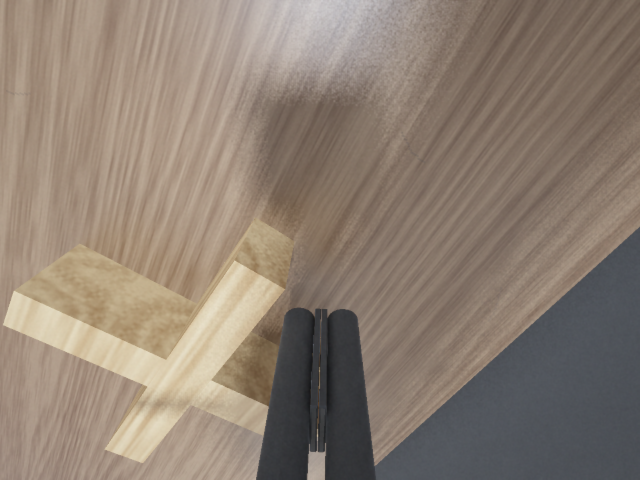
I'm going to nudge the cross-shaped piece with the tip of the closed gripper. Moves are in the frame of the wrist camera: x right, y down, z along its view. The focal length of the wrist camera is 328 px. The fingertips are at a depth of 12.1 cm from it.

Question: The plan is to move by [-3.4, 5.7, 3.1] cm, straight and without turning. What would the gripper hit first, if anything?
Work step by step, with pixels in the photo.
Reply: Path of the gripper's tip: [320, 329] to [247, 433]
Height above the table: 2.9 cm to 2.9 cm
After 3.1 cm, a finger hits the cross-shaped piece at [258, 402].
Answer: The cross-shaped piece

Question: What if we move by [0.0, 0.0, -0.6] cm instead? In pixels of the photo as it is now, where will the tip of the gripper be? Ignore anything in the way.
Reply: [320, 333]

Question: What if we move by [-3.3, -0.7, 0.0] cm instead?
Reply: [232, 310]

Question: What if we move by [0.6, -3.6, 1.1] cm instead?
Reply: [336, 233]
